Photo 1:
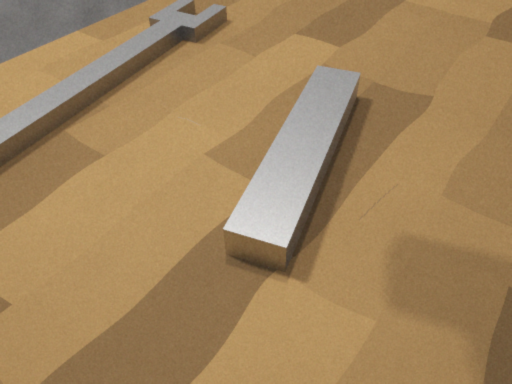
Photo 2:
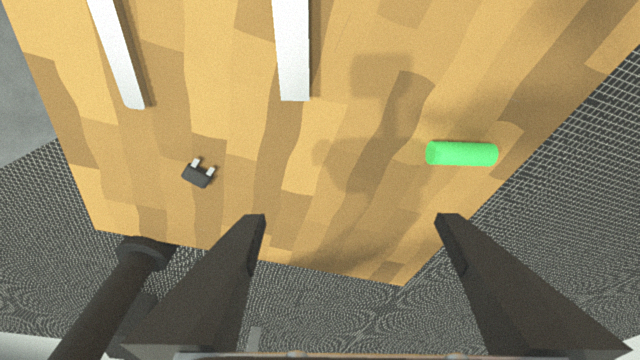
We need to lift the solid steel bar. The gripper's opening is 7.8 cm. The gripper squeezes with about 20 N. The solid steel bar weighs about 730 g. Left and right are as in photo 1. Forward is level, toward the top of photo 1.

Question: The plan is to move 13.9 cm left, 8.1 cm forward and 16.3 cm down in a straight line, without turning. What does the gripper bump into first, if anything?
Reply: Nothing
